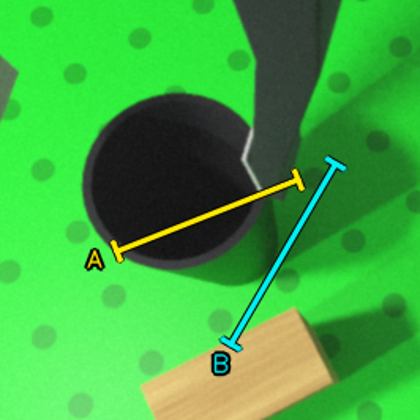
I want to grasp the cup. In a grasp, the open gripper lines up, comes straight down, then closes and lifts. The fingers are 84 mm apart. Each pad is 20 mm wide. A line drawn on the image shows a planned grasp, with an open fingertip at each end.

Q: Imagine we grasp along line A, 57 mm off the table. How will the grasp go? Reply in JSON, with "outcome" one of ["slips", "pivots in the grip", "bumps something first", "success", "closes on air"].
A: {"outcome": "success"}
